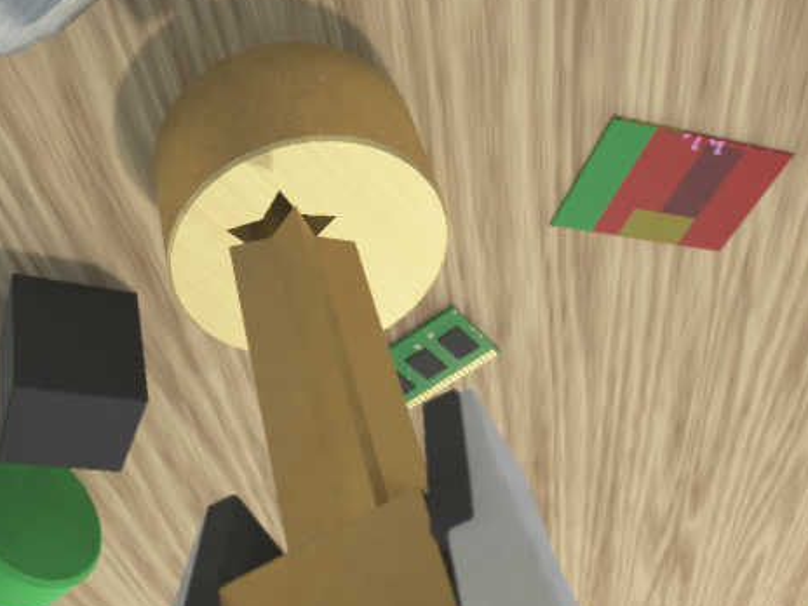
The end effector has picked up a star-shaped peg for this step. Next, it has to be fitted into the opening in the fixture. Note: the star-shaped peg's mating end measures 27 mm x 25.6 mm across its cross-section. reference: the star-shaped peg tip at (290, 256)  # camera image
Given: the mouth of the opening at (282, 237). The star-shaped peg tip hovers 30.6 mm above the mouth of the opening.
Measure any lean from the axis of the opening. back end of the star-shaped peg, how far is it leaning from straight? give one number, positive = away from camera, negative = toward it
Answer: -3°

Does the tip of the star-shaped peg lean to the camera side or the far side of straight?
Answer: It leans to the far side, by 3°.

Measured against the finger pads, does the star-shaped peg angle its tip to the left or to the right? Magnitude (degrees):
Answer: left, 3°

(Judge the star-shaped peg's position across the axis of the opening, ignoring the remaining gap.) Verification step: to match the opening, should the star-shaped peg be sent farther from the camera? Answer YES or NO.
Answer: YES

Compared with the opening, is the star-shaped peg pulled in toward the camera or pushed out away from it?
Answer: Pulled in

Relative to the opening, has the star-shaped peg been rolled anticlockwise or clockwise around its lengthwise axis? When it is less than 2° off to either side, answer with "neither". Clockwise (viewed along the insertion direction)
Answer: clockwise
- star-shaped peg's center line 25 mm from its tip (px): (310, 337)
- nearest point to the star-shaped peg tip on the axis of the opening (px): (303, 324)
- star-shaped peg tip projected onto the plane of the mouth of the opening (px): (269, 167)
